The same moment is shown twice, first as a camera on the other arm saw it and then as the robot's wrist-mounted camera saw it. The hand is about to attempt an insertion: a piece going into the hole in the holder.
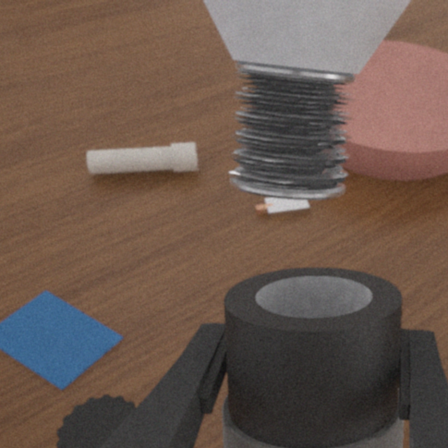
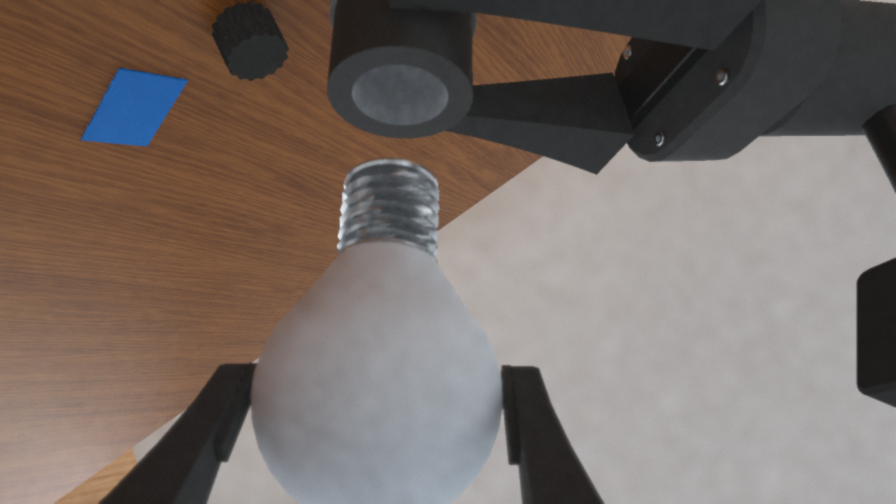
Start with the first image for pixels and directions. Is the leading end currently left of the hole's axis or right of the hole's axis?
left

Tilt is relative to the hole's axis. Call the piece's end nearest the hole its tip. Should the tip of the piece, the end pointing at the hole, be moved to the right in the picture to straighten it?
Yes

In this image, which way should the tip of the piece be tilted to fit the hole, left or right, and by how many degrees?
Right, 5 degrees

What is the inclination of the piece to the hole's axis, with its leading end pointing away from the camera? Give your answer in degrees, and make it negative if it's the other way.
-1
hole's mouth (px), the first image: (314, 295)
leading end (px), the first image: (288, 188)
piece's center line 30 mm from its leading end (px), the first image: (298, 47)
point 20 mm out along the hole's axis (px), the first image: (314, 210)
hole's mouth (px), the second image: (400, 96)
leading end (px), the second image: (391, 184)
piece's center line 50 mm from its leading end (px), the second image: (381, 358)
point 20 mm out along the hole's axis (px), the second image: (397, 157)
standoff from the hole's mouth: 25 mm
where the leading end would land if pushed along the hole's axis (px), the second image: (395, 109)
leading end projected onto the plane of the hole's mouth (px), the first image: (289, 294)

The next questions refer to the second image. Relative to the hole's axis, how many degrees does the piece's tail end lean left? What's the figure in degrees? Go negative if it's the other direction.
1
